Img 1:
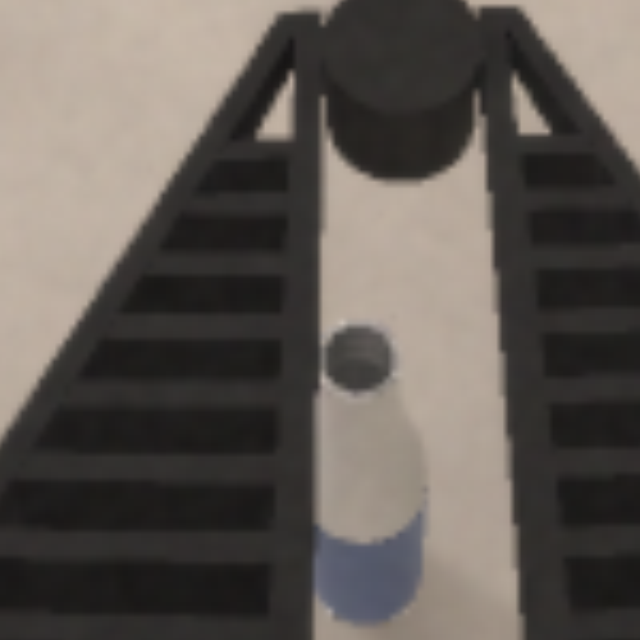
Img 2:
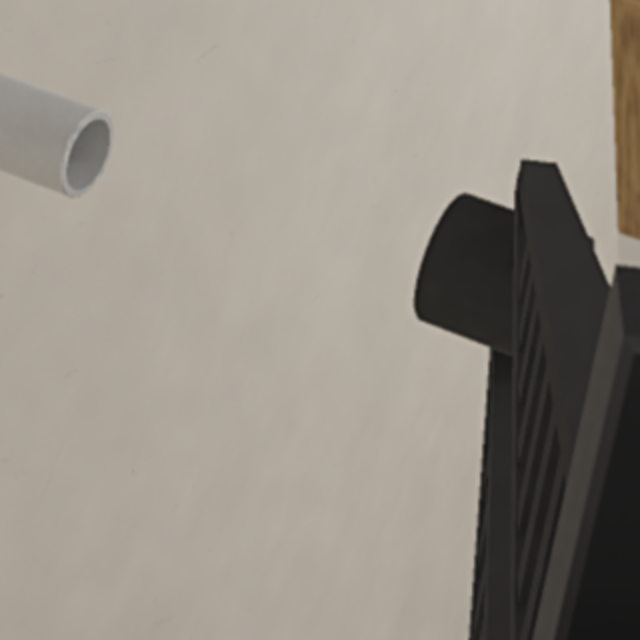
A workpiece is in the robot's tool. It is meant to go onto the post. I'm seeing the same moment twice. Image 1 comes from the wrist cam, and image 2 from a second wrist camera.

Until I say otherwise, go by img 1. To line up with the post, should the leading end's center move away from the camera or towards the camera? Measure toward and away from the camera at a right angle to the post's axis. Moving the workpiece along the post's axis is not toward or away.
Towards
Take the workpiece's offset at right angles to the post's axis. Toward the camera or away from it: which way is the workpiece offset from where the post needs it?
Away
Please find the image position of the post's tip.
(358, 358)
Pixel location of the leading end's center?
(401, 117)
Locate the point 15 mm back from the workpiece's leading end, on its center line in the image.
(402, 44)
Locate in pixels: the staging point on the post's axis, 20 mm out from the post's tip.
(355, 294)
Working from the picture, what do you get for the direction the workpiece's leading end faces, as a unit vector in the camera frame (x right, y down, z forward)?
[0.03, 0.58, 0.81]
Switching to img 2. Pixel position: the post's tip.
(88, 154)
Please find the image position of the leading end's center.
(441, 255)
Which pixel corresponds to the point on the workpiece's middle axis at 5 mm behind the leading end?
(482, 270)
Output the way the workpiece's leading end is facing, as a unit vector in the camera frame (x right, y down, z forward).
[-0.91, -0.31, 0.29]
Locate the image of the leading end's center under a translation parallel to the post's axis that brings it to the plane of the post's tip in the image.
(144, 145)
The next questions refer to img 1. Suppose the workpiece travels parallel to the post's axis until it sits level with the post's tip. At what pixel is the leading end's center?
(399, 269)
